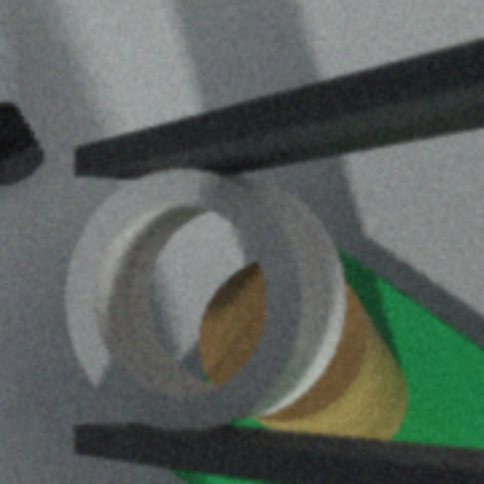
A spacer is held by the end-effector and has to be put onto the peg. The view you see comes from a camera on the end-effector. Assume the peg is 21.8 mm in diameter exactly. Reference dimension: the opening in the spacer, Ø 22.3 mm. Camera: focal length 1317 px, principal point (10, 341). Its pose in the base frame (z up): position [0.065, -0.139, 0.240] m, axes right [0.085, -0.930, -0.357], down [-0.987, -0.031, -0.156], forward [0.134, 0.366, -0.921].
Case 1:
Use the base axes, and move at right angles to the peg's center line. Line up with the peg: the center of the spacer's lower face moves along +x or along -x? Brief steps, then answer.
Move right ≈ 4.8 mm, along [0.09, -1.00, 0.00]
Move toward the bottom of the picture ≈ 3.8 mm, along [-1.00, -0.09, 0.00]
x: 4.8 × 0.09 + 3.8 × -1.0 = -3.4 mm
=> -x
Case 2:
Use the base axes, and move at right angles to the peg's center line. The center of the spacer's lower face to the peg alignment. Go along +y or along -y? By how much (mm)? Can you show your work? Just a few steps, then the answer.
Move right ≈ 4.8 mm, along [0.09, -1.00, 0.00]
Move toward the bottom of the picture ≈ 3.8 mm, along [-1.00, -0.09, 0.00]
y: 4.8 × -1.0 + 3.8 × -0.09 = -5.1 mm
=> -y, 5.1 mm
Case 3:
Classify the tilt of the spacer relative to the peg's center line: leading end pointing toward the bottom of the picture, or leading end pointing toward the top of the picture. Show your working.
Leading end at (228, 298)
10 mm back along its center line: (192, 300)
If it were straight, that would be at (210, 282)
The difference has a component of 15.3 px toward the bottom of the picture
At about 8.27 px/mm, that's 15.3 / 8.27 = 1.9 mm
Its back end leans asin(1.9 / 10) = 11° that way, so its leading end points toward the top of the picture
=> Up
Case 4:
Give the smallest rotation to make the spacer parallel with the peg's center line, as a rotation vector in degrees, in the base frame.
[13, 12, 0]
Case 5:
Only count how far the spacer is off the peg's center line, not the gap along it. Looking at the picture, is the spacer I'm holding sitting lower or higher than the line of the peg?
higher
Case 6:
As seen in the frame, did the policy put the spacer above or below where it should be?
Above
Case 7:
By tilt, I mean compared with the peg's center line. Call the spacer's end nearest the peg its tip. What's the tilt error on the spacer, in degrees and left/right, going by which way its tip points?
14° right
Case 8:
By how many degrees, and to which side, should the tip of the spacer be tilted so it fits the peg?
14° to the left
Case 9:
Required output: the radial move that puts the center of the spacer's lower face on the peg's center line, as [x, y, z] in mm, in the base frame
[-3.3, -5.1, 0.0]
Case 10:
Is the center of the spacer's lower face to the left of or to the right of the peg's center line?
Left
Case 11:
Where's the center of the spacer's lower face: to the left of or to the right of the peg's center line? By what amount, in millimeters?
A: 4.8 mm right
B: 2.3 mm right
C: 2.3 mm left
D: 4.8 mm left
D
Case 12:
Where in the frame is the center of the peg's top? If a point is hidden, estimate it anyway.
(281, 338)
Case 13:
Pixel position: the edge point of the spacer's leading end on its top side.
(215, 177)
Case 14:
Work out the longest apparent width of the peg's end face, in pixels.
169 px
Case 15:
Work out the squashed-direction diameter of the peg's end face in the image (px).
163 px
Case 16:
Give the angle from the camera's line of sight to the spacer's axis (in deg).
25°
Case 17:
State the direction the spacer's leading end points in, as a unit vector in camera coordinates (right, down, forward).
[0.56, -0.05, 0.83]
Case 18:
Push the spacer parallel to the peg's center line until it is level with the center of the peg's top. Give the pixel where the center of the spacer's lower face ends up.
(243, 312)
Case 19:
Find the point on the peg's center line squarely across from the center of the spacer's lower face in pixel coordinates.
(267, 325)
